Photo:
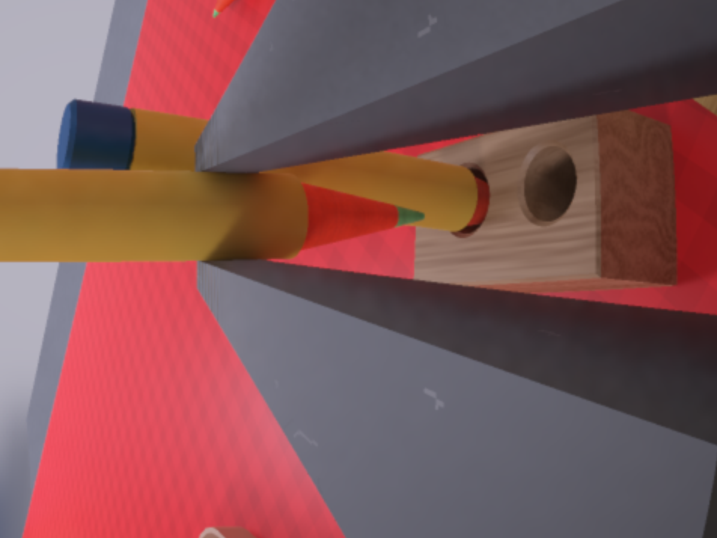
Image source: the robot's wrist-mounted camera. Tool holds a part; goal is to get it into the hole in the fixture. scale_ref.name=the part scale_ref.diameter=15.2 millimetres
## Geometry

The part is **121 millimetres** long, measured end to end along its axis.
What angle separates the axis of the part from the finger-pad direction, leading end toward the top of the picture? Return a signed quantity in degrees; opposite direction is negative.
-1
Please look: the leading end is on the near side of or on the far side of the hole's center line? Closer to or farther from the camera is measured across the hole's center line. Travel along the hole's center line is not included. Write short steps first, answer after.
Leading end at [422, 216], hole at [546, 183]
Gap along the axis ≈ 25.5 mm
Pushed straight in, it lands at [512, 229]
Its miss has a component of 25.6 px to the far side
Scale that way ≈ 3.24 px/mm
Offset = 25.6 / 3.24 = 7.9 mm
Answer: far side
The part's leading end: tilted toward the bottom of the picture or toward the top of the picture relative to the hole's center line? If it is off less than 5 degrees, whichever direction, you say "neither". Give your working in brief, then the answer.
Leading end at [422, 216]
50 mm back along its center line: [181, 216]
If it were straight, that would be at [184, 182]
The difference has a component of 33.9 px toward the bottom of the picture
At about 5.92 px/mm, that's 33.9 / 5.92 = 5.7 mm
Its rear end leans asin(5.7 / 50) = 7° that way, so its leading end points toward the top of the picture
Answer: up
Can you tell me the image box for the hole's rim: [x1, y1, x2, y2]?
[520, 145, 573, 221]
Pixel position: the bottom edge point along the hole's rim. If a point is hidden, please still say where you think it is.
[540, 220]
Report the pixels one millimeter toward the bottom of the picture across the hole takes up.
4.9
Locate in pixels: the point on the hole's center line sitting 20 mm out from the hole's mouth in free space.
[477, 168]
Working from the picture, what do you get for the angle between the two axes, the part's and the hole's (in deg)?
7 degrees
